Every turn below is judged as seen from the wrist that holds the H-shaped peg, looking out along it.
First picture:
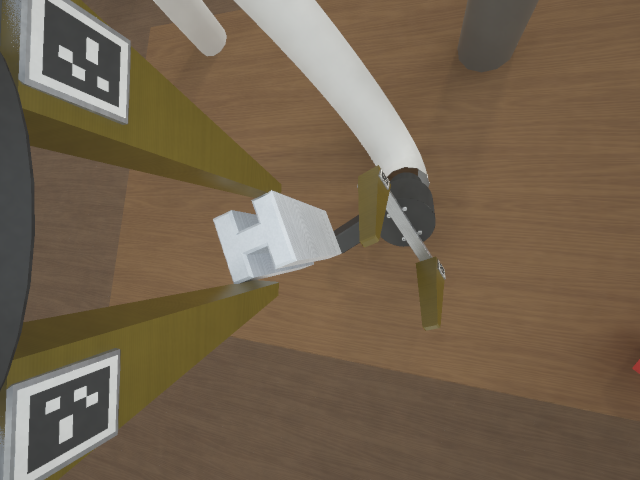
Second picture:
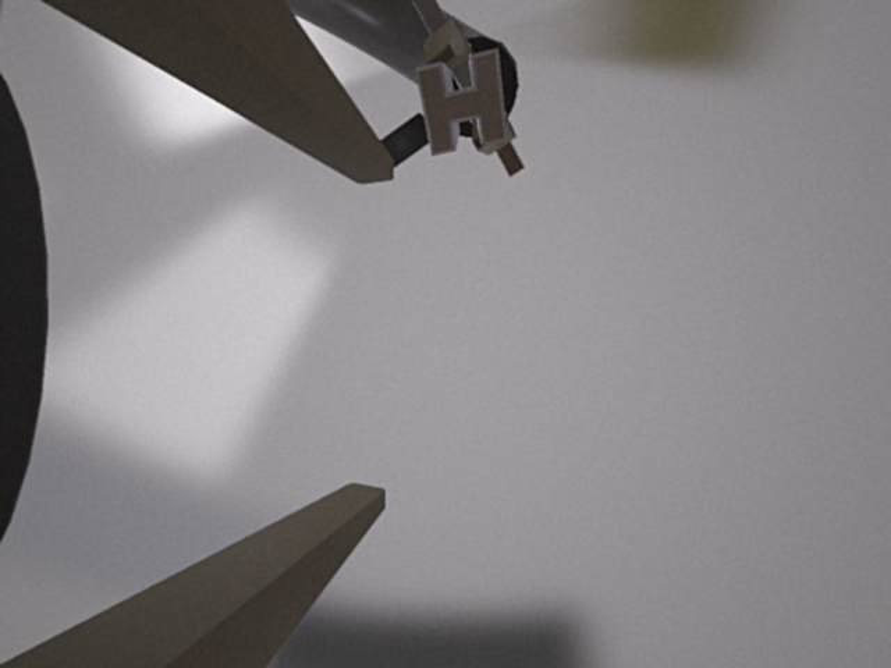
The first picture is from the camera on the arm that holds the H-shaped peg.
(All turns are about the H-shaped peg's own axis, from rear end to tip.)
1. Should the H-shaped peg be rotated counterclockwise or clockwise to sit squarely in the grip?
clockwise
